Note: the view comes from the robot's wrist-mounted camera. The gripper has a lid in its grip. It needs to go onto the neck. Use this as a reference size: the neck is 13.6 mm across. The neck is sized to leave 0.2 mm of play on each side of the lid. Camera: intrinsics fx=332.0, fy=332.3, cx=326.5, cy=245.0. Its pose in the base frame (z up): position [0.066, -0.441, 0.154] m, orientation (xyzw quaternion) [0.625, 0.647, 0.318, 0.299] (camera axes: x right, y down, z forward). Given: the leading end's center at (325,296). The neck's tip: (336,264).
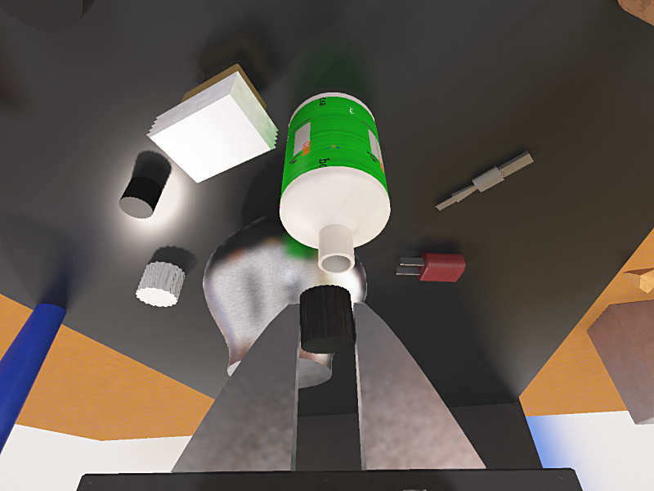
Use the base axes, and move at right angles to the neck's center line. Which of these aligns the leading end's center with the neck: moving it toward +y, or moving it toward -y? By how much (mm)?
4.2 mm +y

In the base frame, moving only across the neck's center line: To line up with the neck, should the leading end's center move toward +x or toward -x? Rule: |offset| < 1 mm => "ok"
-x

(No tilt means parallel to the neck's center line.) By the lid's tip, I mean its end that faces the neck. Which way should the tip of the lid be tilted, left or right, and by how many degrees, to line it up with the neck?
Right, 3 degrees

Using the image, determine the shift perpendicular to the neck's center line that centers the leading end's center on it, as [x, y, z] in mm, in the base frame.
[-2.1, 4.2, 0.0]

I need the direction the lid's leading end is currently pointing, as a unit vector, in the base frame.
[-0.07, -0.06, -1.00]

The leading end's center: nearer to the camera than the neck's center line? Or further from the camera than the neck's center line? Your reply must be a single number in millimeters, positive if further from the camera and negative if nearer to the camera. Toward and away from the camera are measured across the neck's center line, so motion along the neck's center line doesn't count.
+1.8

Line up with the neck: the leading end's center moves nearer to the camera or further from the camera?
Nearer
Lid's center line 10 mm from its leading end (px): (327,323)
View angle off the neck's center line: 55°
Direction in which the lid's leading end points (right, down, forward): [-0.07, -0.83, 0.56]
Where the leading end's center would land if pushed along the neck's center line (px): (324,267)
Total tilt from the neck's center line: 5°
